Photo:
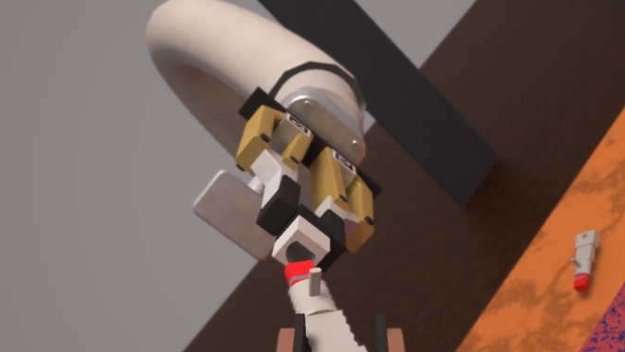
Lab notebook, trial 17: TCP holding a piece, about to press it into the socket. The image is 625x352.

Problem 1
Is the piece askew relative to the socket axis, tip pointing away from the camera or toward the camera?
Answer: Toward

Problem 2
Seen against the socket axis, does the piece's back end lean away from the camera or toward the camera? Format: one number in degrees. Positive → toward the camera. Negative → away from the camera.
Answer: -12

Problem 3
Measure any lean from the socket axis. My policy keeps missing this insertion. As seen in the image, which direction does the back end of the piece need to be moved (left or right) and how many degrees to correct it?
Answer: Left, 18 degrees

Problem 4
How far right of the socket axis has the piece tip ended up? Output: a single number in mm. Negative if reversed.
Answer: 0.0

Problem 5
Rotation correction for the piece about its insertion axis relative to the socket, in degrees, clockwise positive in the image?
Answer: +39

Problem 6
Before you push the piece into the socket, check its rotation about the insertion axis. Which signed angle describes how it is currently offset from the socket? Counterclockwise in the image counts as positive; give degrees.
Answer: +39°

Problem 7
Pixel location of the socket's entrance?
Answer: (300, 254)

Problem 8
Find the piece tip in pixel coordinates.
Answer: (299, 268)

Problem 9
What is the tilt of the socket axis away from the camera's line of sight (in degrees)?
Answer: 25 deg

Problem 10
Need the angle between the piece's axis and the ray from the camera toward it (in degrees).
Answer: 41 deg

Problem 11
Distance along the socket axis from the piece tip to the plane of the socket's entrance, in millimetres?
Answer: 9.9 mm

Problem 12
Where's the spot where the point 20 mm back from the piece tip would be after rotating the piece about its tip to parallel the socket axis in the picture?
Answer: (295, 301)

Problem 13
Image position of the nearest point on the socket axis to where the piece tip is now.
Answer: (299, 267)

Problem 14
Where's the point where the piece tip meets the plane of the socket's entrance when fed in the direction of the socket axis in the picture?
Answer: (300, 254)

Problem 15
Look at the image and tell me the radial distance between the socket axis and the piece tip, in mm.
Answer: 0.1 mm
